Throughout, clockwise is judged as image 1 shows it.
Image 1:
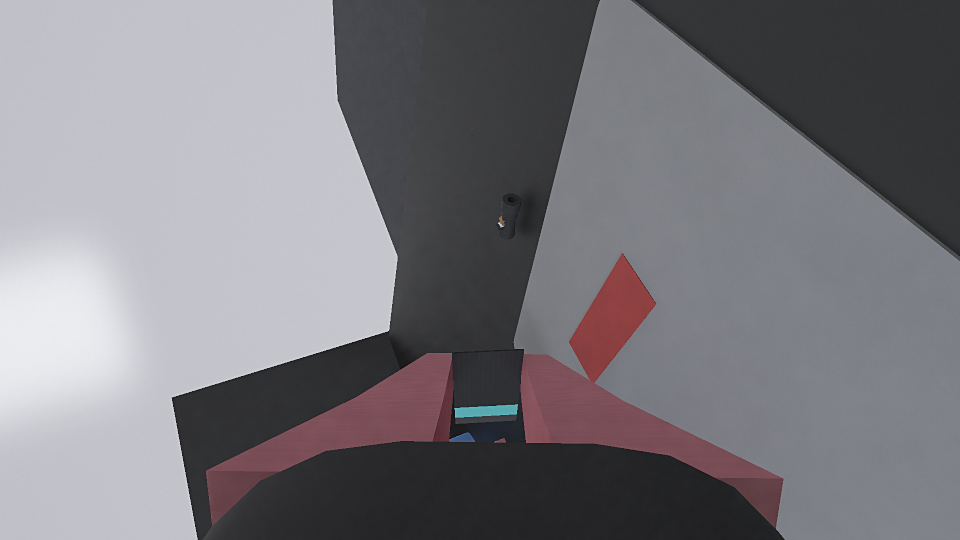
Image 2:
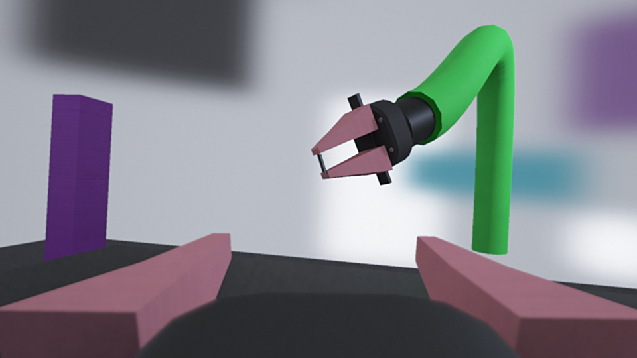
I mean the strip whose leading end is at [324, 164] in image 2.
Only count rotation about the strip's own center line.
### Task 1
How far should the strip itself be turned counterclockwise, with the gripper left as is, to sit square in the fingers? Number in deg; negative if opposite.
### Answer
-4
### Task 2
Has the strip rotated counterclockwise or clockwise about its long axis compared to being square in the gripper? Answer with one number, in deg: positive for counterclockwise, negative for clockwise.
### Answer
4
